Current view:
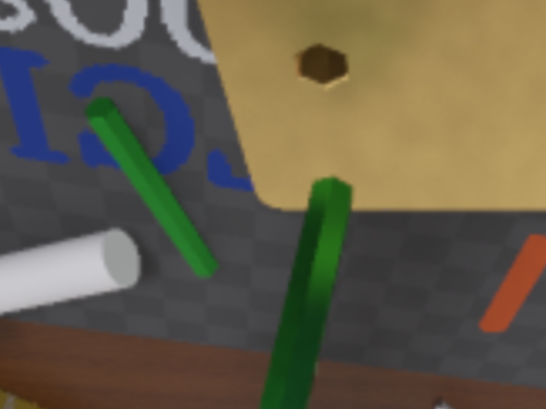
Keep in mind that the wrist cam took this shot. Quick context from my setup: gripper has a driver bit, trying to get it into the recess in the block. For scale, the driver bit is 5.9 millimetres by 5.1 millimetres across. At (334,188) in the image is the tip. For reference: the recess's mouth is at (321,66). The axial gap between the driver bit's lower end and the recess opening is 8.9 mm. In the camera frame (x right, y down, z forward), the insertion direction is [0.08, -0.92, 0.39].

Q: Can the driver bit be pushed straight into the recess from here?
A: Not yet. Tilt the driver bit's back end 6° right, pivoting on its tip. Twist it 7° counterclockwise, as seen from its back end. Shift the driver bit 3.1 mm left and 10.8 mm closer to the camera. Then guide it straight in.
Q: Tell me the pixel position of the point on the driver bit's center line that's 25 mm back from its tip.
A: (293,365)
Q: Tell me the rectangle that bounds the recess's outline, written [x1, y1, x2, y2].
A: [296, 46, 346, 85]
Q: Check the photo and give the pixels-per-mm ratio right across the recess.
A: 8.5
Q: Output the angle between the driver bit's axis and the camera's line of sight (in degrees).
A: 54°
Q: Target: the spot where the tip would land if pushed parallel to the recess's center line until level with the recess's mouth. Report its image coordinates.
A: (339,131)
